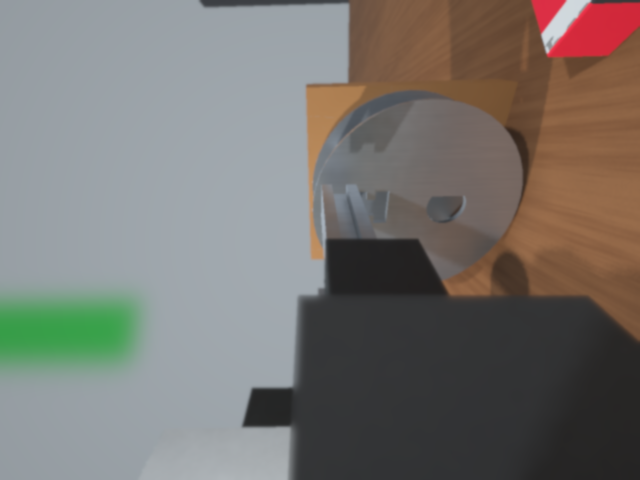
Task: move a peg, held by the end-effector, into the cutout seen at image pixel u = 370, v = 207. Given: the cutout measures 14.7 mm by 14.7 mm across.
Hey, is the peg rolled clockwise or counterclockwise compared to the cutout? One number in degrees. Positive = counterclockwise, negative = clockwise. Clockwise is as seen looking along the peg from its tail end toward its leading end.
-1.3
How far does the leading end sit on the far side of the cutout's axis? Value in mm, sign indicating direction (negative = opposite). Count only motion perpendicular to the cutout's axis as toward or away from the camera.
-12.4
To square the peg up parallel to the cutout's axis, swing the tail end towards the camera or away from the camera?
away
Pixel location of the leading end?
x=338, y=200
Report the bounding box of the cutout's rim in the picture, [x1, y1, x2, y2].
[352, 191, 389, 223]
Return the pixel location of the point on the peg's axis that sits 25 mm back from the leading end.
x=344, y=229
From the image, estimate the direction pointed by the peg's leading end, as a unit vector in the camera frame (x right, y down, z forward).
[0.00, -0.48, 0.88]
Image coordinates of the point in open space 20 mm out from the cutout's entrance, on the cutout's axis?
x=378, y=231
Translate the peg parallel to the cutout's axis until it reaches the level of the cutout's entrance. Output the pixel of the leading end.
x=336, y=189
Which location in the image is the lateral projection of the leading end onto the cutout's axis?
x=374, y=219
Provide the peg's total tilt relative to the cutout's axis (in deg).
3.1 deg
